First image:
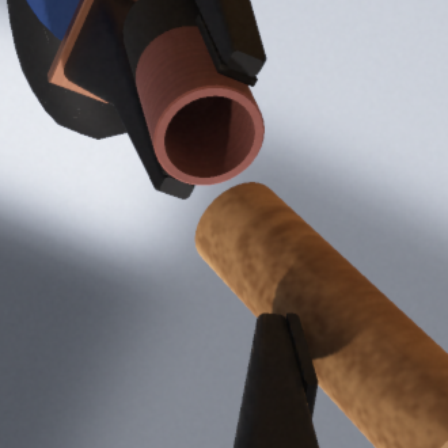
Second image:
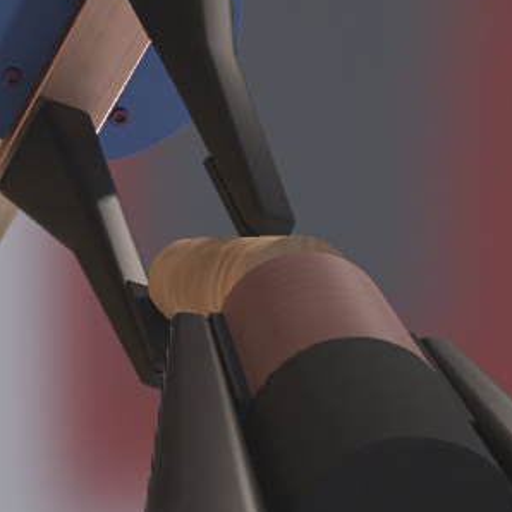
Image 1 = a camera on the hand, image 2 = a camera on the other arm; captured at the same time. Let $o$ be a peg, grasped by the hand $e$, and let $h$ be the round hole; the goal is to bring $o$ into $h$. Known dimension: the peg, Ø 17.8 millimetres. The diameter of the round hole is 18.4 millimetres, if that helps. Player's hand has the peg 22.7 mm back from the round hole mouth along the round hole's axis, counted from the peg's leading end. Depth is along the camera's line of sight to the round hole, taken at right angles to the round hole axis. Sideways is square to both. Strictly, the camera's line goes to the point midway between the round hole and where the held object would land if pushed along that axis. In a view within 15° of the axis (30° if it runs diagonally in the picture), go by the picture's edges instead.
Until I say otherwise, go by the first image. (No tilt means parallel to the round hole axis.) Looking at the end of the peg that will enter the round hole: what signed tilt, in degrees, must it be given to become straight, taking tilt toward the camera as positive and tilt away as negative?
-9.8°
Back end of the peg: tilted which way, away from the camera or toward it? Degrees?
Away from the camera, 9.8°
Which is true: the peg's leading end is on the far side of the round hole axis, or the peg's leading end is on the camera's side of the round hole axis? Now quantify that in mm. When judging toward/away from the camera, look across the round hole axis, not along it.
5.4 mm to the far side
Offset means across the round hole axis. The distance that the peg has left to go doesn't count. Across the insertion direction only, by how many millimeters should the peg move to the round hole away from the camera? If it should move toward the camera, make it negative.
-5.4 mm
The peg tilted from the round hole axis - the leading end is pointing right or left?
Left
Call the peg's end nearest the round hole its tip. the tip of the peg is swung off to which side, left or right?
left
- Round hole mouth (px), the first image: (209, 138)
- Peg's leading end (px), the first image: (236, 223)
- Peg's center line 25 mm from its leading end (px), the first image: (315, 303)
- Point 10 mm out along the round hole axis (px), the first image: (219, 163)
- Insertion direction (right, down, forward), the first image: [-0.15, -0.63, 0.76]
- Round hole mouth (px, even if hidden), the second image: (300, 331)
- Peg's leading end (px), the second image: (298, 295)
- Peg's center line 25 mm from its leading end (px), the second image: (248, 289)
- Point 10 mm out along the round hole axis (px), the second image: (287, 303)
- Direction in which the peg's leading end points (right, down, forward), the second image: [0.12, 0.02, -0.99]
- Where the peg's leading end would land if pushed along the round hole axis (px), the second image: (329, 356)
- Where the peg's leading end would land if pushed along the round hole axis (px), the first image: (213, 161)
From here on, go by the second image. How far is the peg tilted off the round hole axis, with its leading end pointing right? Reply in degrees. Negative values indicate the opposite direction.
+16.0
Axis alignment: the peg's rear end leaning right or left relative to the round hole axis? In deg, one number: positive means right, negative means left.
-16.0
